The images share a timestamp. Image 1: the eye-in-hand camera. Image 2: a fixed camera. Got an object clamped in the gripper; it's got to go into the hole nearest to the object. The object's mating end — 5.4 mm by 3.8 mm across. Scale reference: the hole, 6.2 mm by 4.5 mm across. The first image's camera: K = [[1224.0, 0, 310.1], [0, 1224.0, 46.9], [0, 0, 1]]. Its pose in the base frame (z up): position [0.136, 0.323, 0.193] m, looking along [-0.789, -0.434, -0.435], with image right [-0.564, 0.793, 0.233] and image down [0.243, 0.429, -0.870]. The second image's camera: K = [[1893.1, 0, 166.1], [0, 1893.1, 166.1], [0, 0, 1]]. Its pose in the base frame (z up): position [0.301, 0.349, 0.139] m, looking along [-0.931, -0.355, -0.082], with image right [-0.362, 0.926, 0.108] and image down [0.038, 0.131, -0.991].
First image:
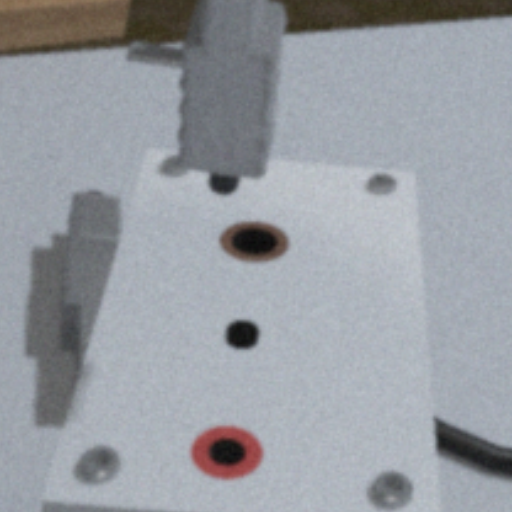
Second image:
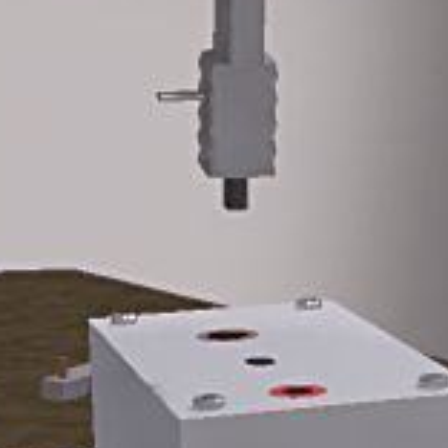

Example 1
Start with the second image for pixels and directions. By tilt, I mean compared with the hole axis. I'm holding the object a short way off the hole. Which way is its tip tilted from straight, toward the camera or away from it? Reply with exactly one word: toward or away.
away

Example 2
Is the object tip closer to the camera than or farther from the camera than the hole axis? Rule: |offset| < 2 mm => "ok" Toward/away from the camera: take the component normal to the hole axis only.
closer

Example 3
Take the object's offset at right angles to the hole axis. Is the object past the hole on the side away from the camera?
No

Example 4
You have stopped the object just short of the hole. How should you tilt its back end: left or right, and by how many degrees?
Left, 3.2°

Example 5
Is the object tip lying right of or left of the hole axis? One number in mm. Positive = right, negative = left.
-2.9

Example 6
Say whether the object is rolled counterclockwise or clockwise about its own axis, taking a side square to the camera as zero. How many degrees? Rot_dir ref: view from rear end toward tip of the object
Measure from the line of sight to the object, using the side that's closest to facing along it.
Hard to tell from this view: probably between 5.0° counterclockwise and 43.0° counterclockwise. I'd look again from closer, or from another side.
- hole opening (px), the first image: (242, 334)
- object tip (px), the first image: (224, 181)
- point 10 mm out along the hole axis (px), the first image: (246, 273)
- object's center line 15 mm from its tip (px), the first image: (231, 84)
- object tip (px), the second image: (235, 207)
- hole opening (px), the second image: (260, 361)
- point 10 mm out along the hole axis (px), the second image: (257, 298)
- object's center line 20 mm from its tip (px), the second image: (237, 80)
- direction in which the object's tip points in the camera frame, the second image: [-0.01, 0.97, 0.26]
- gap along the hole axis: 24.9 mm
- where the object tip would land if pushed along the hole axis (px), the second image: (241, 365)
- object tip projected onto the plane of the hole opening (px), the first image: (215, 340)
